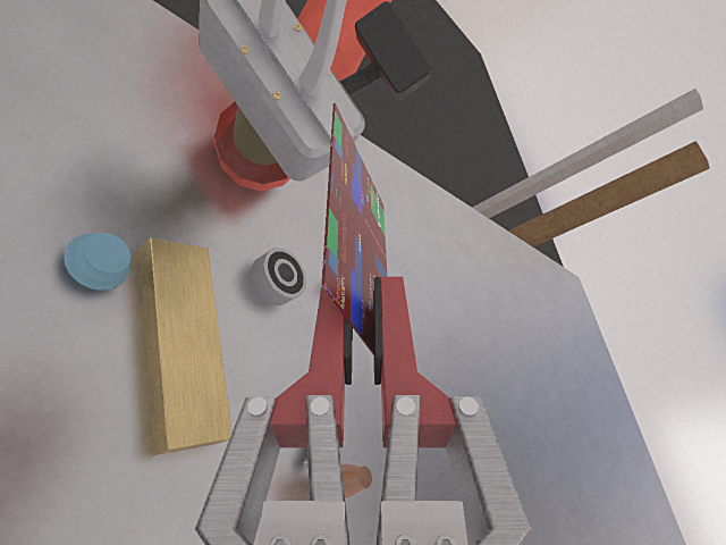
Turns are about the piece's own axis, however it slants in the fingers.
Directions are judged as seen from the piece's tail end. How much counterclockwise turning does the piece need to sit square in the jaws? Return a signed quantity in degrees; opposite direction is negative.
-21
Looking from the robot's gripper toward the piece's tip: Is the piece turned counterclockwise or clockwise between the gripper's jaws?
Counterclockwise
